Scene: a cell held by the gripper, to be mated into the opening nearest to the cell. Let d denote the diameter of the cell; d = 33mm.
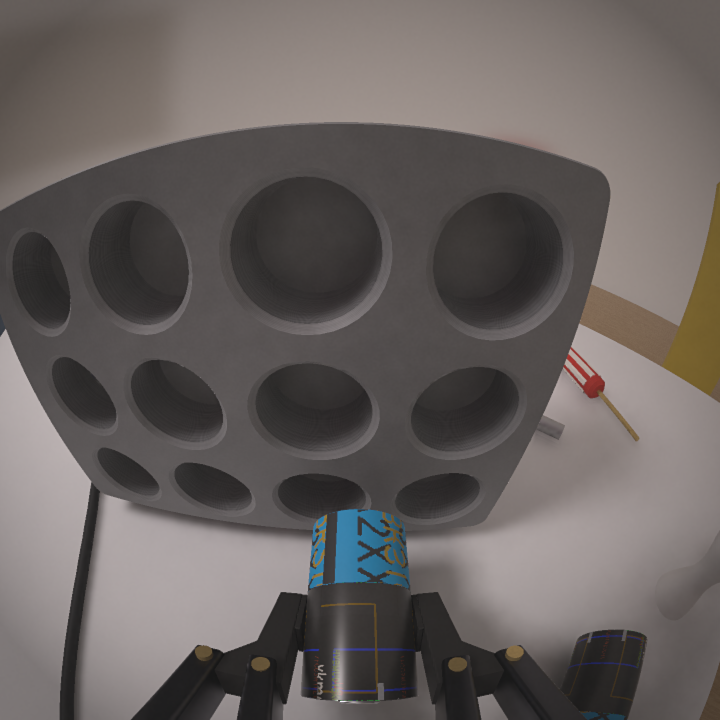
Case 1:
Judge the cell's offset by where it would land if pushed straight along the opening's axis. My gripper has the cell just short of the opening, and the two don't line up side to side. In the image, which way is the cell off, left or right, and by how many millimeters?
Right, 15 mm

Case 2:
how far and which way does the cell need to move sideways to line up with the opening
15 mm left
